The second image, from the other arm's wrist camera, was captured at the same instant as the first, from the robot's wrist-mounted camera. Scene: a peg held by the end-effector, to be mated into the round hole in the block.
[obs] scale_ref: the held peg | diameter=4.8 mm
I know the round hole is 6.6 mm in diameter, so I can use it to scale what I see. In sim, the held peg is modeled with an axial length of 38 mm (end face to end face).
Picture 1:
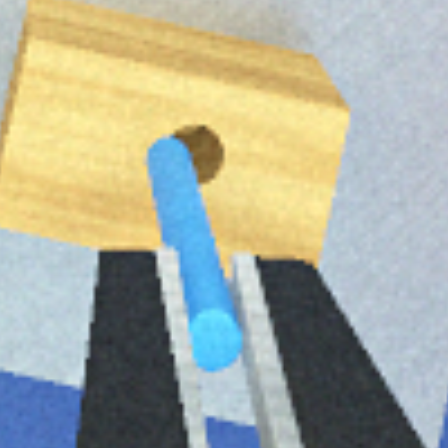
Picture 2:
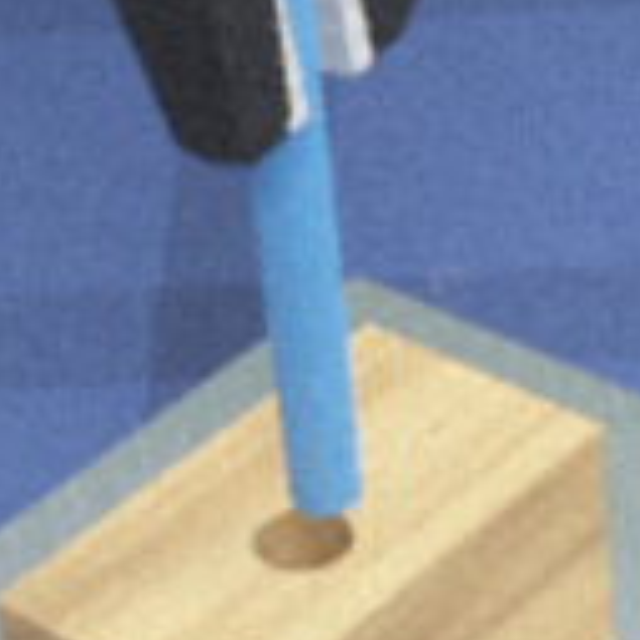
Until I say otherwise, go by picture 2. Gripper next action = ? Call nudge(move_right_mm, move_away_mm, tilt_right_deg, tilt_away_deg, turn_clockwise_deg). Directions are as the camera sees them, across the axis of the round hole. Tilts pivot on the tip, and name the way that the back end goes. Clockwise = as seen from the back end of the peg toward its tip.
nudge(-1.8, -2.5, 0, 0, 0)
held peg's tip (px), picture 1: [167, 158]
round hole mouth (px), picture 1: [194, 155]
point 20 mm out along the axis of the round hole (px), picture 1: [219, 237]
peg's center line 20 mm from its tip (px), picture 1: [188, 242]
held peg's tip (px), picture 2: [326, 495]
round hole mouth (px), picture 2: [302, 539]
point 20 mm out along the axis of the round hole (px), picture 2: [270, 275]
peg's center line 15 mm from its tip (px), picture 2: [303, 299]
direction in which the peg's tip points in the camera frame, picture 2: [0.05, 0.74, 0.67]
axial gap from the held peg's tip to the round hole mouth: 1.4 mm
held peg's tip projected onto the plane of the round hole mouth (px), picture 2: [328, 512]
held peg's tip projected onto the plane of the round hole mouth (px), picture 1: [166, 153]
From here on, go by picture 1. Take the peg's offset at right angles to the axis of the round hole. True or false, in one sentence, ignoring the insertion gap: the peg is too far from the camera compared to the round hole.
False, it is not too far from the camera.
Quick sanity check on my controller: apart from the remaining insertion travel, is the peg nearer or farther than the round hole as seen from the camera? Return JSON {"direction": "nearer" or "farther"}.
{"direction": "nearer"}
